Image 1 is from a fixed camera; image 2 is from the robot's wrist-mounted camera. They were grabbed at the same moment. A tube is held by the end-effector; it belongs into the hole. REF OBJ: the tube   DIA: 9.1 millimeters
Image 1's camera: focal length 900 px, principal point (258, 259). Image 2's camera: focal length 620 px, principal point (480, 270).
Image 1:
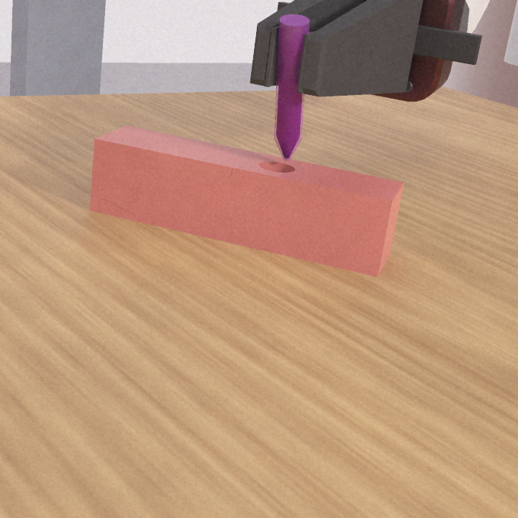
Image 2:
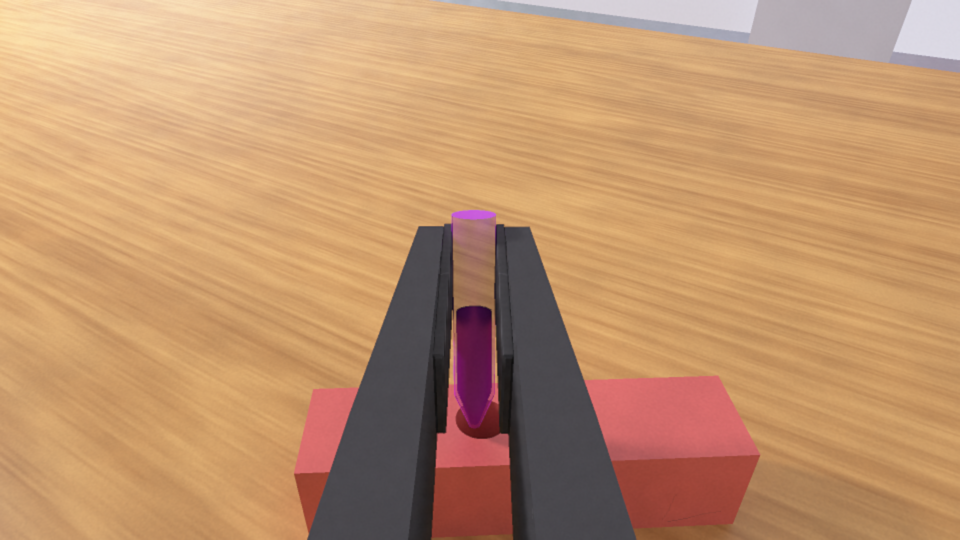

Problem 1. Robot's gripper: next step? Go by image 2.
Tilt the tube's rear end 17.2 degrees to the near side, pivoting on its bottom. Move the tube 1.6 mm right and 4.2 mm to the far side. Then guide it straight in.
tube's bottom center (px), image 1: (286, 159)
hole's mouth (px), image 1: (276, 167)
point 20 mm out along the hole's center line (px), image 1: (285, 107)
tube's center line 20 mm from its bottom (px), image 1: (289, 105)
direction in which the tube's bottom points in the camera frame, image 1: [-0.03, 0.79, 0.61]
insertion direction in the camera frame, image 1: [-0.13, 0.92, 0.36]
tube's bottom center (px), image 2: (474, 425)
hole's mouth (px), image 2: (481, 418)
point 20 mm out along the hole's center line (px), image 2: (482, 354)
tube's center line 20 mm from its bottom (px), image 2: (474, 343)
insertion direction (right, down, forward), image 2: [-0.01, 0.83, 0.56]
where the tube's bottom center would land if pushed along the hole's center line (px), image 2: (474, 432)
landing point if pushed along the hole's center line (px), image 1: (285, 165)
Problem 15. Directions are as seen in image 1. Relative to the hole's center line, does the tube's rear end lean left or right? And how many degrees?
4.3 degrees left
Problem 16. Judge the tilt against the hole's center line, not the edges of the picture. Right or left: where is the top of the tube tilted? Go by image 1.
left
